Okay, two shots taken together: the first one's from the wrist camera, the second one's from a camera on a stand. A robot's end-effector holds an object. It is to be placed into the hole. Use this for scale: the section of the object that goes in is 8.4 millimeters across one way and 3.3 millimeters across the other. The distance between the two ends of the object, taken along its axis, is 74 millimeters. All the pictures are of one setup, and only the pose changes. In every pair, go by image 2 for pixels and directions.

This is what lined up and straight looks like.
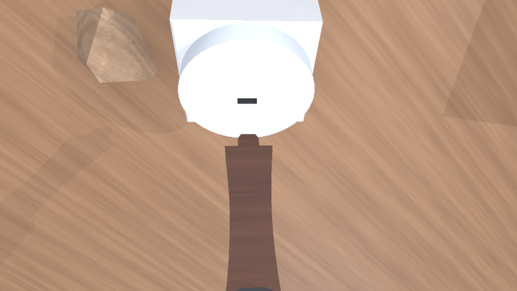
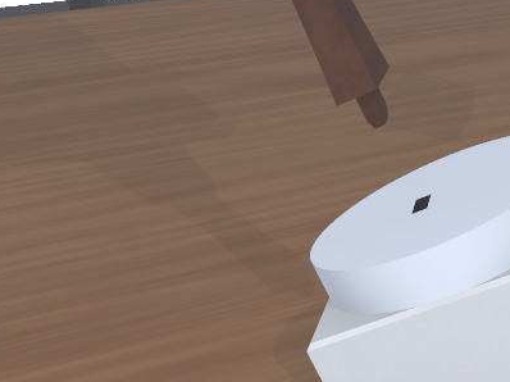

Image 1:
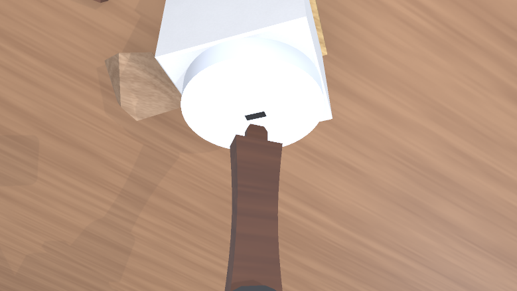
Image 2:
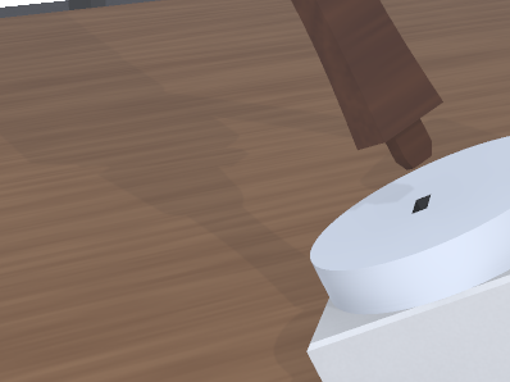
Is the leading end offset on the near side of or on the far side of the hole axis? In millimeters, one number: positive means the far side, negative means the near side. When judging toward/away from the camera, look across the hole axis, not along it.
-2.3
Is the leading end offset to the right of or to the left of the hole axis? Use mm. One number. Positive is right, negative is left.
3.4
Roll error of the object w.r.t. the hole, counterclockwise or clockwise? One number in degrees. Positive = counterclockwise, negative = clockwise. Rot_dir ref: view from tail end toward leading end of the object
-36
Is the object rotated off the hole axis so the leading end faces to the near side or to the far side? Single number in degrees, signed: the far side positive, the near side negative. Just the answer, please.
-3

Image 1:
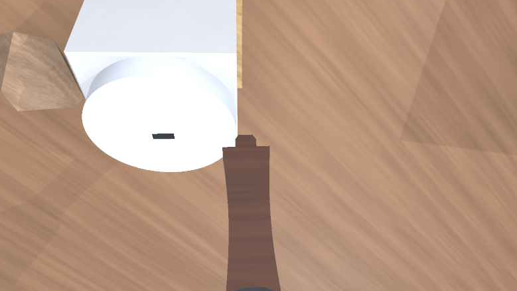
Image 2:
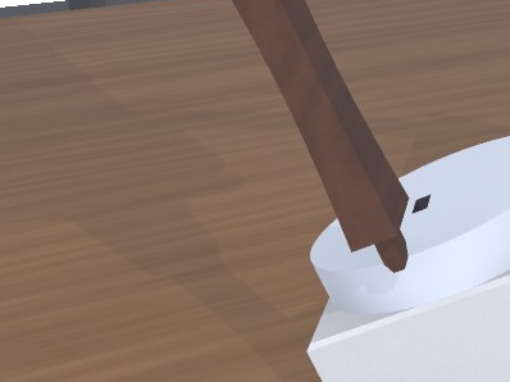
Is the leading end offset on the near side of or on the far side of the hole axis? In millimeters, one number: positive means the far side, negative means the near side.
-31.8
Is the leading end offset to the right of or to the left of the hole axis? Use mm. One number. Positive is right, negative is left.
-8.8
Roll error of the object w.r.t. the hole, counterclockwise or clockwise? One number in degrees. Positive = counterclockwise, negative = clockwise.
0
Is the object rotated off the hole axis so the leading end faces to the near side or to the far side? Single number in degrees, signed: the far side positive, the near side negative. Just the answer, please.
1
